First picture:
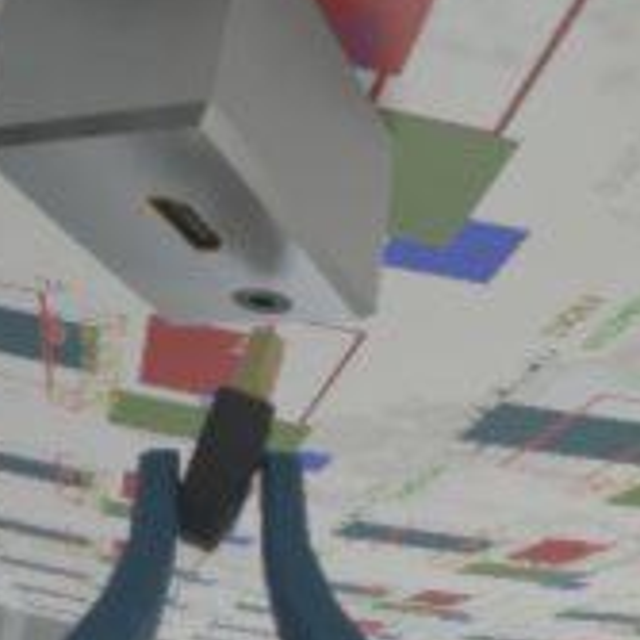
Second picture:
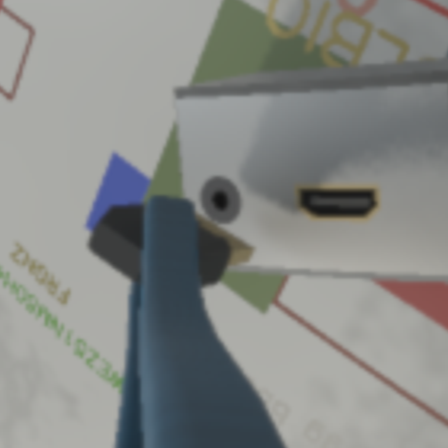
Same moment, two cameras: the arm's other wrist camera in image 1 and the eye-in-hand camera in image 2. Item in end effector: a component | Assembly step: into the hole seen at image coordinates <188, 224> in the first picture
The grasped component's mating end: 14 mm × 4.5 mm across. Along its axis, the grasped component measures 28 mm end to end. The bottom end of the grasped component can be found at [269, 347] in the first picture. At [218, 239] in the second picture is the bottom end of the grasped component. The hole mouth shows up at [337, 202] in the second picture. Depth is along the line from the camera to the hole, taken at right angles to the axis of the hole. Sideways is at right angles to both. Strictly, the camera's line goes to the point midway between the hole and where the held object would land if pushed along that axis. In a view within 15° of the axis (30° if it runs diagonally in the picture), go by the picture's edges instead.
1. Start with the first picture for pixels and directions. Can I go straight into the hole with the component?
Not yet. Tilt the component's tail end 10 degrees right and 3 degrees toward the camera, pivoting on its tip. Twist it 26 degrees counterclockwise, as seen from its tail end. Shift the component 13 mm left and 14 mm toward the camera. Then guide it straight in.

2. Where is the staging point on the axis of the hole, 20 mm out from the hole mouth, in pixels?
[158, 374]

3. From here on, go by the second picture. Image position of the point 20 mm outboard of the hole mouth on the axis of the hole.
[275, 232]

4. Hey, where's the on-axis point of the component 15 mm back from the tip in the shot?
[167, 245]

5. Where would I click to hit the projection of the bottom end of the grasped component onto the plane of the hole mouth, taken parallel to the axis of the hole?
[248, 227]

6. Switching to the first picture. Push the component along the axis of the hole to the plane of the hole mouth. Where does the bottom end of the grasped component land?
[278, 284]

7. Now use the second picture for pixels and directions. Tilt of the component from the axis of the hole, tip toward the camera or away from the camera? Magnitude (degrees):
Away, 7 degrees

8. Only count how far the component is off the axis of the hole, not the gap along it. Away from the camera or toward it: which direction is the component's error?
Away from the camera.
